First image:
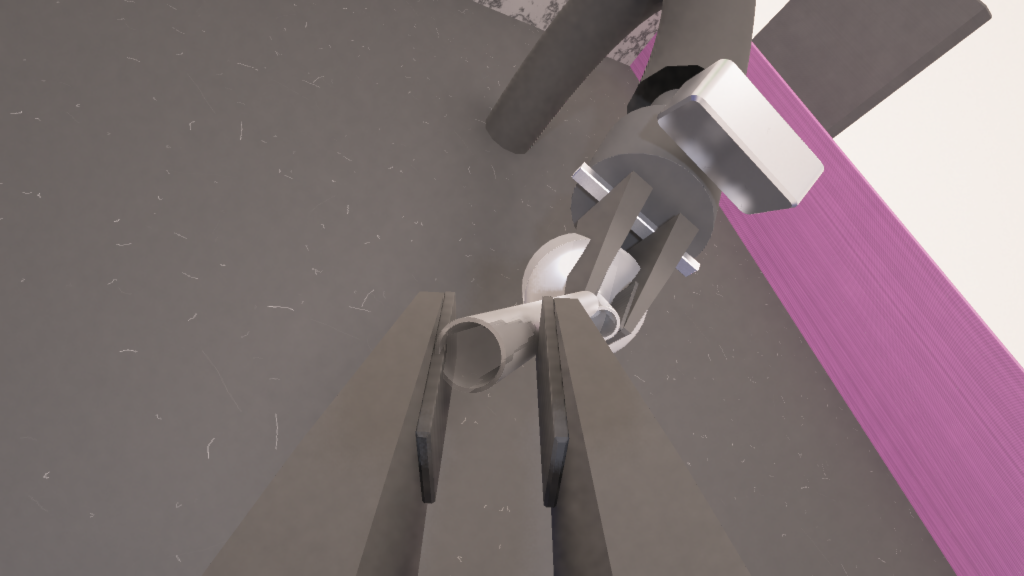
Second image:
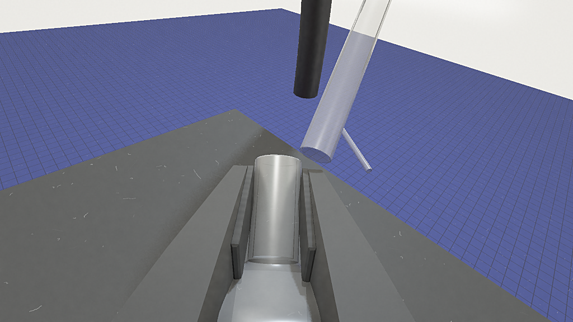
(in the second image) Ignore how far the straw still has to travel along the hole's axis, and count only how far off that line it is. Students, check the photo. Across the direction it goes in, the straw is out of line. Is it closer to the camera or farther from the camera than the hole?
Closer
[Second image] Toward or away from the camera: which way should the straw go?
Away from the camera
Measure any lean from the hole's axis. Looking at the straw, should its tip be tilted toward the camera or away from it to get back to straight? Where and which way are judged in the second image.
away
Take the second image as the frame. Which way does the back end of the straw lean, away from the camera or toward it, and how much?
Away from the camera, 4 degrees.
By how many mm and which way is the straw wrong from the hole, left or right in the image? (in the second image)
11.9 mm right
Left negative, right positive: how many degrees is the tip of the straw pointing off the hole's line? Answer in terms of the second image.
-20°
